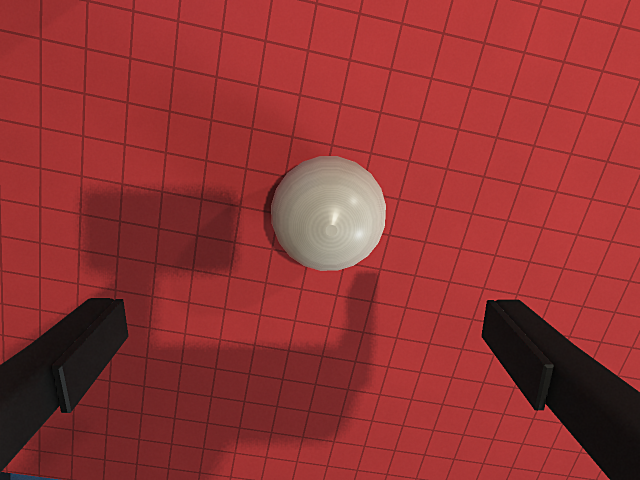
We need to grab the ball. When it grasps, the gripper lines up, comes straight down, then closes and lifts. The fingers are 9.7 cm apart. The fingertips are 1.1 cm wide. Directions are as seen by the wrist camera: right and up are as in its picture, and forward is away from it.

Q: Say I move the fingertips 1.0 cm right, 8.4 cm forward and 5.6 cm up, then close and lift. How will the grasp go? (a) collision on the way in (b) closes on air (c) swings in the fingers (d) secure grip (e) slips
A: e

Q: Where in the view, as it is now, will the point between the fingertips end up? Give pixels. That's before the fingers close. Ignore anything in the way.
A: [333, 164]

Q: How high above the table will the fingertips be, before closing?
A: 3.6 cm

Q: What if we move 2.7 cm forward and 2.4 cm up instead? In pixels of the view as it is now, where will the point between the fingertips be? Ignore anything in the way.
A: [309, 231]

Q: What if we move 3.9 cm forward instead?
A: [310, 298]

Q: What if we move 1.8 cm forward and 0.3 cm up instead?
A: [308, 297]
